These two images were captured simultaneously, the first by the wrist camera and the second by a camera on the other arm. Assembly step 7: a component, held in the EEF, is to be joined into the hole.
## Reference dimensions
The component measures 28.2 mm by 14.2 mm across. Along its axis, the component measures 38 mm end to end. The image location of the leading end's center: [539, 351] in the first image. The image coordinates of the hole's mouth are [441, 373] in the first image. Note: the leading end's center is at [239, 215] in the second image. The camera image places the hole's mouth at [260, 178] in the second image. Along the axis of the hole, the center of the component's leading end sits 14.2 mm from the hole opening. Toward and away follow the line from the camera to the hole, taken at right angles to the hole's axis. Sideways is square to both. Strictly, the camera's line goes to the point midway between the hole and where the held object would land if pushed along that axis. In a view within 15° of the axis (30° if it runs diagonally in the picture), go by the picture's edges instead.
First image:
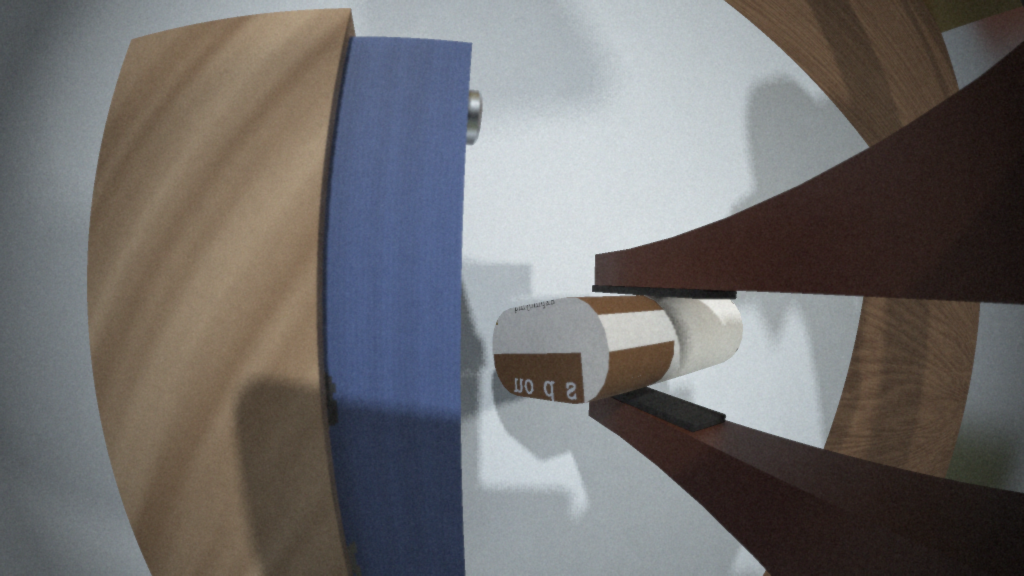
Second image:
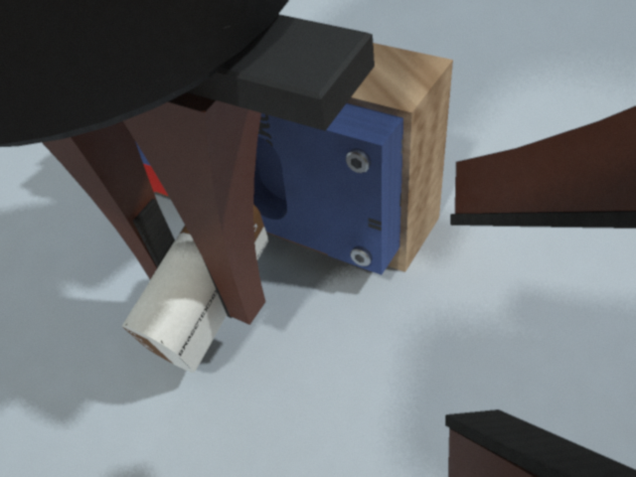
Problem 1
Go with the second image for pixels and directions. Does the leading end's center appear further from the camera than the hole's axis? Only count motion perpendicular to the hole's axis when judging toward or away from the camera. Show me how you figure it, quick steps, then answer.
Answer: The second image: leading end at [239, 215], hole at [260, 178]
The first image: leading end at [539, 351], hole at [441, 373]
Let g be the gap along the axis, d the offset away from the second image's camera, and s the offset to the right in the second image
s ≈ 2.4 mm
In the second image it looks 10.4 mm out along the axis: 0.8 g + 0.6 d - 0.01 s = 10.4
In the first image it looks 14.2 mm out along the axis: 1.0 g - 0.07 d - 0.03 s = 14.2
Solving: g = 14.2 mm, d = -1.5 mm
Answer: no
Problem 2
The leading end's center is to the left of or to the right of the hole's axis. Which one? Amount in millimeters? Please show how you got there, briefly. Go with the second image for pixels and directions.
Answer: Leading end at [239, 215], hole at [260, 178]
Gap along the axis ≈ 14.2 mm
Pushed straight in, it lands at [270, 182]
Its miss has a component of 9.1 px to the right
Scale that way ≈ 3.85 px/mm
Offset = 9.1 / 3.85 = 2.4 mm
Answer: 2.4 mm right
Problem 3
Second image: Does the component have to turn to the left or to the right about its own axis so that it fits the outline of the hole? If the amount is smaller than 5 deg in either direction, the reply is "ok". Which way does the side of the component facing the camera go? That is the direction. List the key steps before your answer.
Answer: Across its leading end, its midline runs from [214, 205] to [264, 226]
Matched to the hole, that would run from [215, 207] to [263, 224]
So it's rolled about 10° to the right
Answer: left
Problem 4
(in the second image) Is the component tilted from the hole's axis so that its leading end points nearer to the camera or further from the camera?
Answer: nearer
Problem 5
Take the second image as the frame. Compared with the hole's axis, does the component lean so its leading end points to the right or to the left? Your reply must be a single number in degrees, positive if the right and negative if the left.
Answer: -11
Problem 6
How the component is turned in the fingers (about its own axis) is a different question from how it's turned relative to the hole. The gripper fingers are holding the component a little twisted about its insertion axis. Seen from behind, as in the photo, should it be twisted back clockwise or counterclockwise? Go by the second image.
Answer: Counterclockwise
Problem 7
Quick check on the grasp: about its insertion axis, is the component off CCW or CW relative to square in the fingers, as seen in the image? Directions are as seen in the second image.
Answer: CW
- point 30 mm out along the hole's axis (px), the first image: [631, 364]
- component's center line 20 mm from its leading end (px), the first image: [629, 339]
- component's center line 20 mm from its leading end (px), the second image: [198, 284]
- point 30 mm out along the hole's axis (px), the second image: [191, 253]
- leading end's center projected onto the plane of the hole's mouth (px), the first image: [440, 353]
